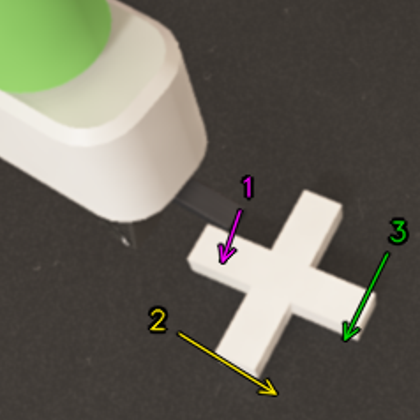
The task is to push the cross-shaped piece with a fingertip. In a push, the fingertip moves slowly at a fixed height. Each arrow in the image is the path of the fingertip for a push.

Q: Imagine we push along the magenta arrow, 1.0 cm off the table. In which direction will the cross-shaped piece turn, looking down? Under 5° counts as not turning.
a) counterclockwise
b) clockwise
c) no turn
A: a
